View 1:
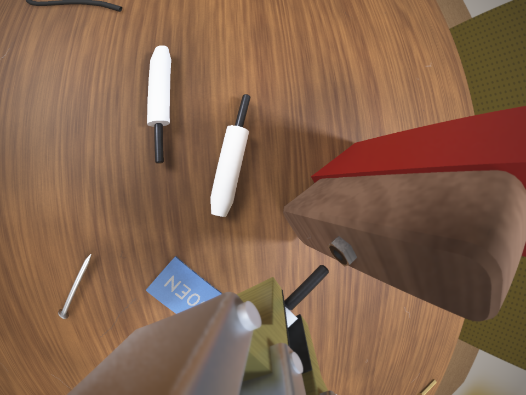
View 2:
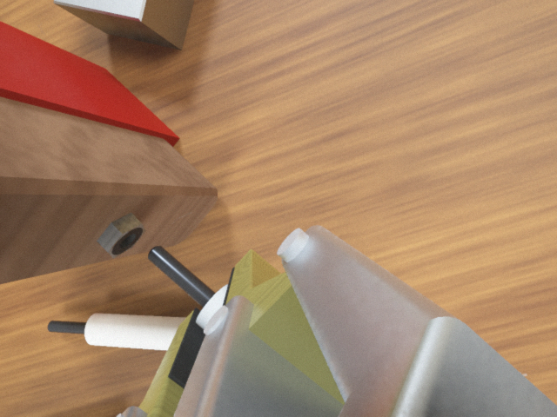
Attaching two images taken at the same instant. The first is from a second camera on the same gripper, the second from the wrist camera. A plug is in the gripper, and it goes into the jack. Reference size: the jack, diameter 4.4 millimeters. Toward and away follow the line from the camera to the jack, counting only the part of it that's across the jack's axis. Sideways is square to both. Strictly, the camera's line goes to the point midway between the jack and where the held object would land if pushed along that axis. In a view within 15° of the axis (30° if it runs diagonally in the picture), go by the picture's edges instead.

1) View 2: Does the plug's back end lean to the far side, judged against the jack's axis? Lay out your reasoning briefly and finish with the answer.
Leading end at [152, 251]
10 mm back along its center line: [185, 279]
If it were straight, that would be at [184, 282]
The difference has a component of 0.7 px to the near side
At about 0.94 px/mm, that's 0.7 / 0.94 = 0.7 mm
Its back end leans asin(0.7 / 10) = 4° that way, so its leading end points to the far side
So: No

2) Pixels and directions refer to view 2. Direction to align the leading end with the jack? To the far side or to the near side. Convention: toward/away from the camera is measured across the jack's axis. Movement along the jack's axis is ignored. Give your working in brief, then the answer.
View 2: leading end at [152, 251], jack at [127, 241]
View 1: leading end at [325, 267], jack at [338, 255]
Let g be the gap along the axis, d the offset away from view 2's camera, and s the offset to the right in view 2
s ≈ 2.3 mm
In view 2 it looks 5.2 mm out along the axis: 0.94 g + 0.34 d = 5.2
In view 1 it looks 0.3 mm across the axis (down is positive): -0.88 d + 0.48 s = 0.3
Solving: g = 5.2 mm, d = 0.9 mm
So: Near side

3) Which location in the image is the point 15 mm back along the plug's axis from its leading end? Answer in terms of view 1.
[293, 300]

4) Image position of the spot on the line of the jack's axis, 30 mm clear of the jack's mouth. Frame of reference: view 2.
[223, 339]

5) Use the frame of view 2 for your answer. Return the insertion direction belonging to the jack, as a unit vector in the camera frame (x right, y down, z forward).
[-0.72, -0.67, 0.17]

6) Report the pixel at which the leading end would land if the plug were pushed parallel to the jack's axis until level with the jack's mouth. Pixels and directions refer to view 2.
[136, 234]

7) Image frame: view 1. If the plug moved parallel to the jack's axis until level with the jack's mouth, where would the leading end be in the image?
[337, 257]

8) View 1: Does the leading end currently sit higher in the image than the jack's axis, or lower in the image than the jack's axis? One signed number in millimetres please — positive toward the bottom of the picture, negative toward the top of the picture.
0.3
